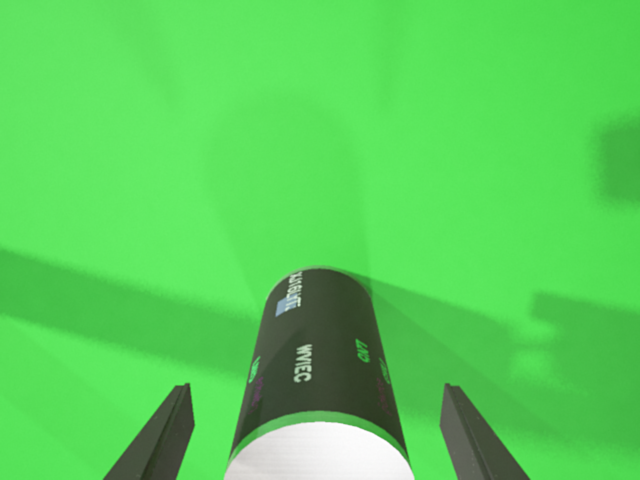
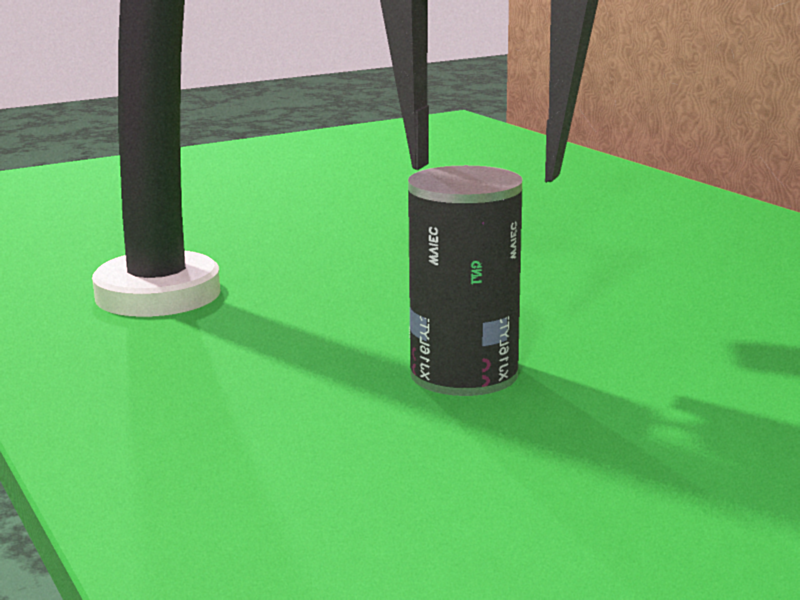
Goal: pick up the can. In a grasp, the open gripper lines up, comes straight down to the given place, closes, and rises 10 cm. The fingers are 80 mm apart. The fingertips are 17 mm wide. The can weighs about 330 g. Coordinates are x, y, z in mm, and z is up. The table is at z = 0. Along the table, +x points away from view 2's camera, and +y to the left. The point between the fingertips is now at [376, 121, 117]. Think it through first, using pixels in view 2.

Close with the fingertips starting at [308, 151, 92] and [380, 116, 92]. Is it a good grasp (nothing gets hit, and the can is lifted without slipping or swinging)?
Open fingertips: [437, 247] and [491, 211]
Their height above the table: 92 mm
Way in: clear.
The fingers overlap it by 30 mm from their tips.
Width at the pads: 65 mm
Once gripped, the pads press on it head-on.
Weight: about 330 g
Center of mass: [464, 279], 0 mm horizontally from the middle of where it's gripped
The pads can hold that.
Answer: Yes.
